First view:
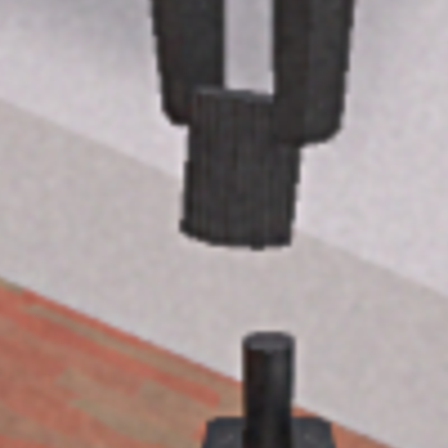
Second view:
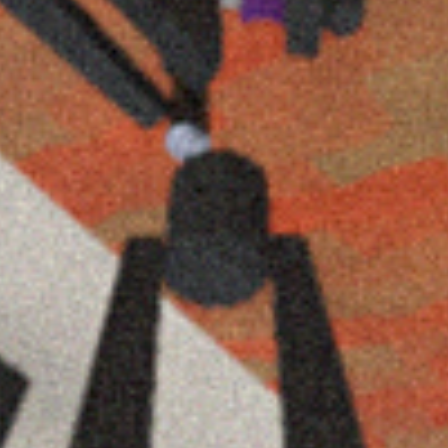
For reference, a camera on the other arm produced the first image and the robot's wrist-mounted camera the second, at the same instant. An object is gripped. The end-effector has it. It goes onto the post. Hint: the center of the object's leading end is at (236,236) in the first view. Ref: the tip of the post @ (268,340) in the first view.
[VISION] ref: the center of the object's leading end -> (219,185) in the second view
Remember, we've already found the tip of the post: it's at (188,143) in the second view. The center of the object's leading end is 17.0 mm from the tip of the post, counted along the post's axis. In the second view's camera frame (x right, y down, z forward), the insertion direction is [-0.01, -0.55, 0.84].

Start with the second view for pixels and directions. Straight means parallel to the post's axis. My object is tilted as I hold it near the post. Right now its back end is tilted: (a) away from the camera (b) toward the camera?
a
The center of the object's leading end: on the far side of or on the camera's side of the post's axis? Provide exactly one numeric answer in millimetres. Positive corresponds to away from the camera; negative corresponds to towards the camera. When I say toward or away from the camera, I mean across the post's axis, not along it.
-1.1
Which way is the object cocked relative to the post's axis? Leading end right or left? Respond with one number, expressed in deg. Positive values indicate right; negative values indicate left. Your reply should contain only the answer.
2
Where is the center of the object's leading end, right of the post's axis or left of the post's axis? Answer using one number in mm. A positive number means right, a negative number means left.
6.2
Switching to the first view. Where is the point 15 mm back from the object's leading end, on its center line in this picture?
(245,143)
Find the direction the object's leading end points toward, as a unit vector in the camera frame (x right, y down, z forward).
[-0.11, 0.94, 0.34]
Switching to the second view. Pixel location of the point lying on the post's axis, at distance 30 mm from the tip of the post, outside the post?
(184,231)
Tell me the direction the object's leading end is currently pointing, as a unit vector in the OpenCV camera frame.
[0.03, -0.64, 0.76]
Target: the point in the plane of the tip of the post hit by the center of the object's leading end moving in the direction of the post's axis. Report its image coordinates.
(219,138)
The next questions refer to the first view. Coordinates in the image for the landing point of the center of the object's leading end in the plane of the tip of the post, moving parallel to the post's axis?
(237,332)
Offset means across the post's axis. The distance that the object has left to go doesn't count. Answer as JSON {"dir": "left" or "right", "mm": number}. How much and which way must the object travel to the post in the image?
{"dir": "right", "mm": 5.1}
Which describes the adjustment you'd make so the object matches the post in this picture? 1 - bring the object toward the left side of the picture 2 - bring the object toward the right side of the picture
2
